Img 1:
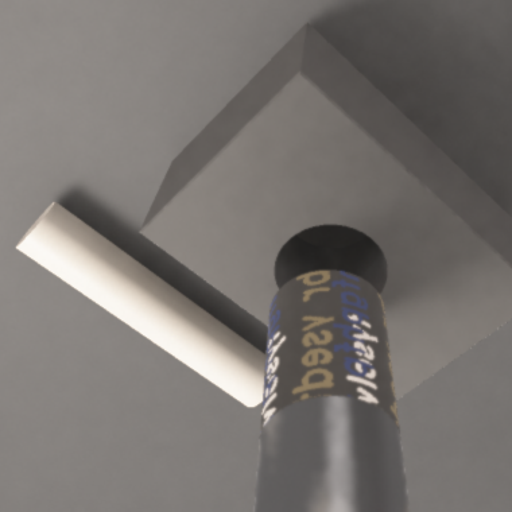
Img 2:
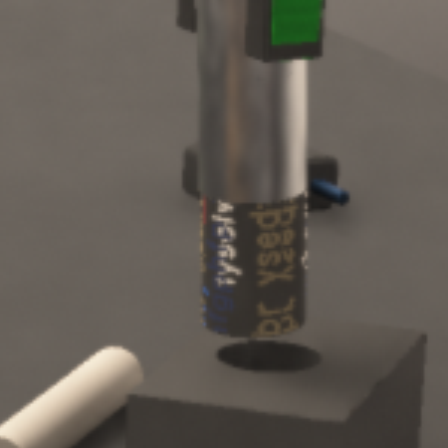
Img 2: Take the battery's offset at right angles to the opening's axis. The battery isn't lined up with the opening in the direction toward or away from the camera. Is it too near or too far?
Too near

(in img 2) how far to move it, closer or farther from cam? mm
farther, 1.1 mm

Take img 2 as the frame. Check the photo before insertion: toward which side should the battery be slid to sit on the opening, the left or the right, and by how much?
The right, 3.5 mm

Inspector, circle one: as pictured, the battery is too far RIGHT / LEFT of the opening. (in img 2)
Left

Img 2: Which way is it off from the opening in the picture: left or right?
Left

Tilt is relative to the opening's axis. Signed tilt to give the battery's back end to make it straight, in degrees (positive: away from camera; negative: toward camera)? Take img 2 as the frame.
+3°

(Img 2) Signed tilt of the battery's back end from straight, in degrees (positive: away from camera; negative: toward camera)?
-3°

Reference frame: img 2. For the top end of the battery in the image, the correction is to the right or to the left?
right
